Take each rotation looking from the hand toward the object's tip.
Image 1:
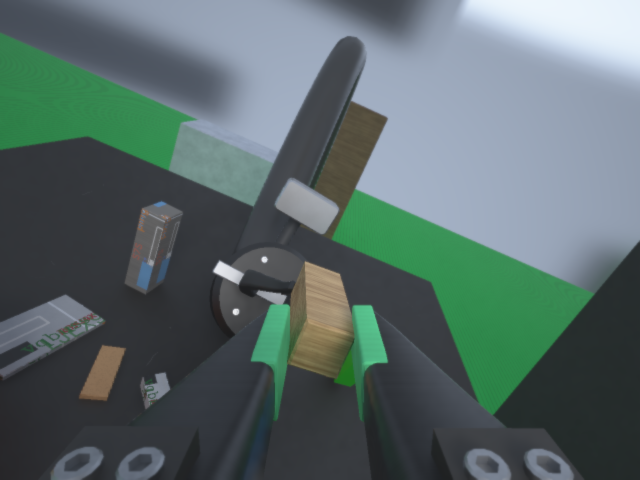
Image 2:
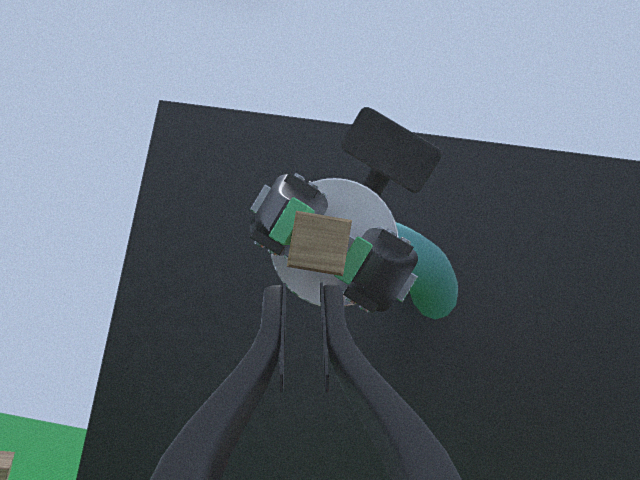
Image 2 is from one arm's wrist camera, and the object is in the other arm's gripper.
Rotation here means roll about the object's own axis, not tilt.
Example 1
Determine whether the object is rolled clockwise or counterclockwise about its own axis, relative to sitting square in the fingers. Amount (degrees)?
21.9° clockwise
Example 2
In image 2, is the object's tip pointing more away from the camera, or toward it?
Toward
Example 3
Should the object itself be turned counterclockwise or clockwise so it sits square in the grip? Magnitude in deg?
21.9° counterclockwise
